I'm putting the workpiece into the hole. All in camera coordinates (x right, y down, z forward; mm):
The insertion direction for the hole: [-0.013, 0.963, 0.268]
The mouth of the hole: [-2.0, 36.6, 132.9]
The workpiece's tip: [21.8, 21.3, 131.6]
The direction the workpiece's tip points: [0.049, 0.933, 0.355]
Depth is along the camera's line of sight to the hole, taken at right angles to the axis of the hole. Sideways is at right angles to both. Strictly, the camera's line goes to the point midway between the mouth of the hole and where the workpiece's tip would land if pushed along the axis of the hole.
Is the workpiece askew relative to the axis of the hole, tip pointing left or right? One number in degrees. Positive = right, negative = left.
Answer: +3
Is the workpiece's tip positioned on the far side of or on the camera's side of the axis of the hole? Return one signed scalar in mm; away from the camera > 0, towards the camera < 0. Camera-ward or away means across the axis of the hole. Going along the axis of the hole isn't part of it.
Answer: +4.9
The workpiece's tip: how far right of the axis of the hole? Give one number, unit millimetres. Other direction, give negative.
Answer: +23.2
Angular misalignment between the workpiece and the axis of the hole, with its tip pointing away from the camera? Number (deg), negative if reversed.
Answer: +6
